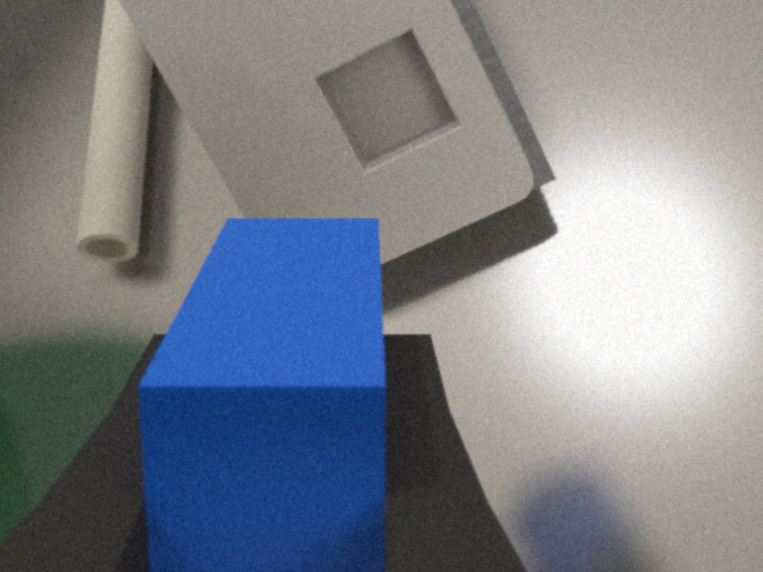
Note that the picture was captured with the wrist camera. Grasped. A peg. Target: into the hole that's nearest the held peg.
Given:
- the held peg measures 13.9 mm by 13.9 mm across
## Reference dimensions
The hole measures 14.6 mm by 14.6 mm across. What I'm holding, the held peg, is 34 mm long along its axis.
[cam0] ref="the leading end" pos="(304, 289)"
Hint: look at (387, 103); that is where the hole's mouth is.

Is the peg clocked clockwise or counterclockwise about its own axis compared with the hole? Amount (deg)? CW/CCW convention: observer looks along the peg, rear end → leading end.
27.3 degrees clockwise

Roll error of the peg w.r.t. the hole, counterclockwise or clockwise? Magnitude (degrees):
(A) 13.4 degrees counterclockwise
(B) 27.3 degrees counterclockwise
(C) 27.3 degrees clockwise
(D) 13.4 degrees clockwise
C

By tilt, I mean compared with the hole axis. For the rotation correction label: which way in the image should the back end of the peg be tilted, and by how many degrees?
Left, 2.7°

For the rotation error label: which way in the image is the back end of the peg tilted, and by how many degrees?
Right, 2.7°

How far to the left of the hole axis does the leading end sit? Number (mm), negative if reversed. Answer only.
3.5

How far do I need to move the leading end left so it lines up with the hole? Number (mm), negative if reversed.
-3.5

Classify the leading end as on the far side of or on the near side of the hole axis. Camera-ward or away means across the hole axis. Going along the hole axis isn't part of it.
far side

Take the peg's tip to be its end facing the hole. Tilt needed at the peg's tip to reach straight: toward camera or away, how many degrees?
Toward, 4.4°

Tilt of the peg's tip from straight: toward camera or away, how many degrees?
Away, 4.4°

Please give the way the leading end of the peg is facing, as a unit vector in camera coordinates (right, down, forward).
[0.00, -0.23, 0.97]

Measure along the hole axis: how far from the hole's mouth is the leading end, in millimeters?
Can't tell exactly from nearly end-on: roughly 34 to 48 mm. A side view would help.

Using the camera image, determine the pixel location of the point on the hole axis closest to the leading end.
(366, 206)

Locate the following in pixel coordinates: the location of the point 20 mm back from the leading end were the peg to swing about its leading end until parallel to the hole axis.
(268, 402)

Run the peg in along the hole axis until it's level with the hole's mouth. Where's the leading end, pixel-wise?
(345, 161)
